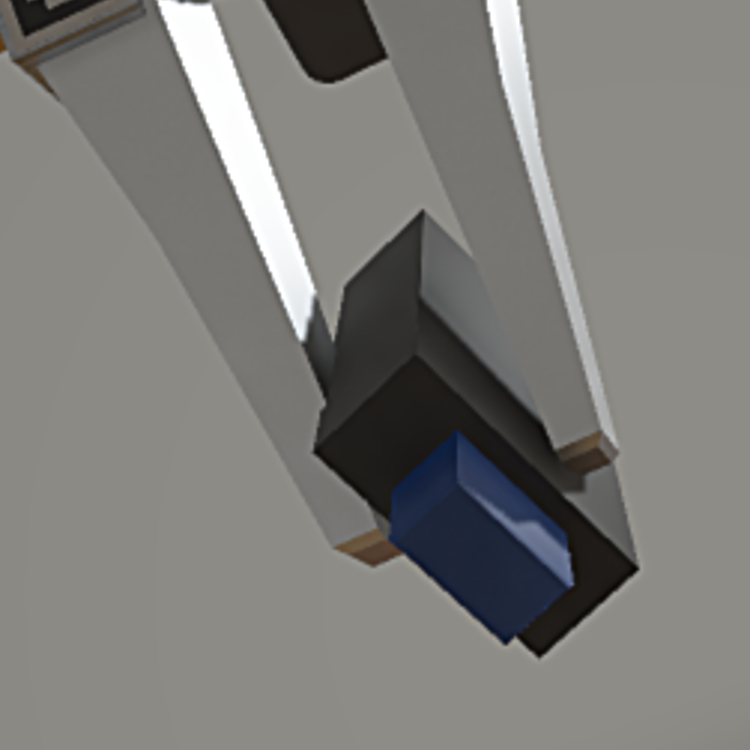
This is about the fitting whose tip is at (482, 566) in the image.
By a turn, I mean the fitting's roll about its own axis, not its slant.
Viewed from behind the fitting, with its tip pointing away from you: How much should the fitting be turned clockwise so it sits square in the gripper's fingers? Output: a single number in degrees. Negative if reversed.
-20

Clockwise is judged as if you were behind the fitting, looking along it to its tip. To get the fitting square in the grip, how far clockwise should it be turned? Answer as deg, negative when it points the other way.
-20
